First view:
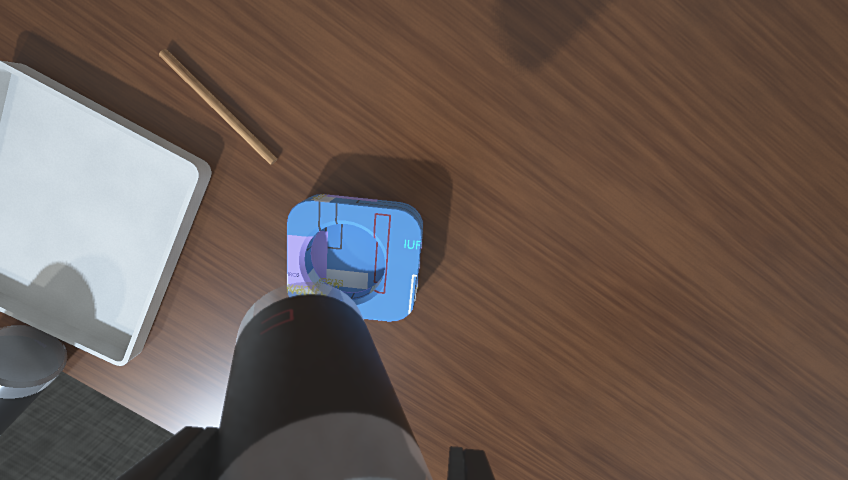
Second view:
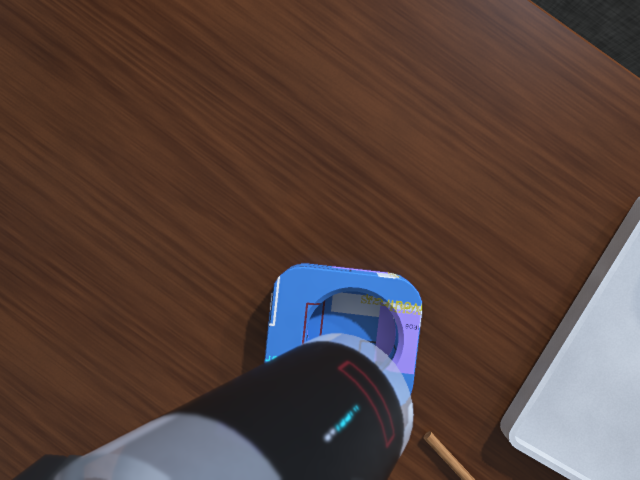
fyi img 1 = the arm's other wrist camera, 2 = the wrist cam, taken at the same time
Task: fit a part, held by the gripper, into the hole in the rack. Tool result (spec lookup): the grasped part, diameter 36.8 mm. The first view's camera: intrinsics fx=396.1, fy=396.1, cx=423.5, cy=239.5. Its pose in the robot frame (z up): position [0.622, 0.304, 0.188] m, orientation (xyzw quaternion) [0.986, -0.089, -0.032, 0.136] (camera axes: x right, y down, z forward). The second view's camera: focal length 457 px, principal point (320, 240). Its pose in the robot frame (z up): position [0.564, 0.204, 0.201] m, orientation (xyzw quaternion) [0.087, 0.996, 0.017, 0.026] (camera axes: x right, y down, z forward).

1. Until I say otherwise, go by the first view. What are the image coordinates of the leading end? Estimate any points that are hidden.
(303, 335)

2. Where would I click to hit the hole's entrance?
(343, 264)

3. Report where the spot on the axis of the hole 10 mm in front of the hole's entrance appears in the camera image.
(338, 272)

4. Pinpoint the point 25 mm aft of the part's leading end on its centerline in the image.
(309, 384)

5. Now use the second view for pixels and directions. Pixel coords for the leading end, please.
(345, 401)

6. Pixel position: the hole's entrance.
(352, 338)

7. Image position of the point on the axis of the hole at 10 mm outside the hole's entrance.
(352, 345)

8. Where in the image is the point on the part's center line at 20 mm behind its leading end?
(313, 431)

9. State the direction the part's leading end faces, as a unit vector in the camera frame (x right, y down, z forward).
[0.41, -0.02, 0.91]

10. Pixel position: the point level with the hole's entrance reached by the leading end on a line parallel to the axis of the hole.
(344, 338)

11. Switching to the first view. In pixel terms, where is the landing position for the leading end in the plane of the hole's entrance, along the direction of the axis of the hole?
(350, 264)

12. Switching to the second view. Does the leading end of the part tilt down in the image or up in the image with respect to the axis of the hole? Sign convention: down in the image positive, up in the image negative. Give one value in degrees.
+1

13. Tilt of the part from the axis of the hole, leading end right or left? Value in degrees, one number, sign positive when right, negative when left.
+22

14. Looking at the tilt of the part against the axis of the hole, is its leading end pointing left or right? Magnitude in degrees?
22 degrees right

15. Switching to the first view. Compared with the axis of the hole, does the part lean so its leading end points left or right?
Left
